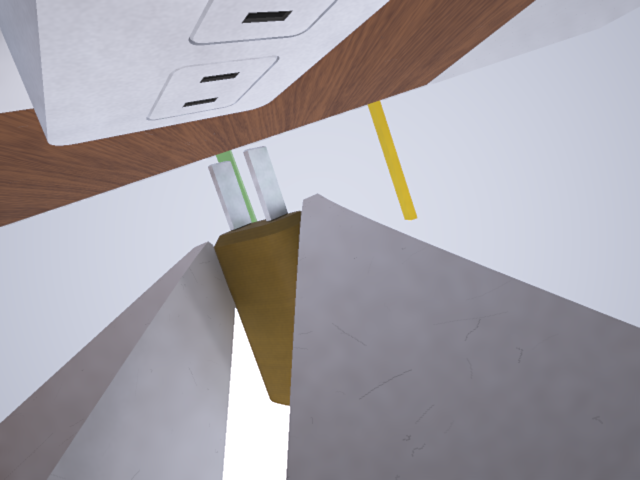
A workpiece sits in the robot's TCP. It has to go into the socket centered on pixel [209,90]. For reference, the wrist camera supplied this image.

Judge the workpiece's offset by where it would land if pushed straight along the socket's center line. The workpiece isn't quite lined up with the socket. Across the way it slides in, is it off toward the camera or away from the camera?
away

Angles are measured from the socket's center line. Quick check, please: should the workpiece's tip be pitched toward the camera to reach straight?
No

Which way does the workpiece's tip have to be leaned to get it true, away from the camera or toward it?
Away
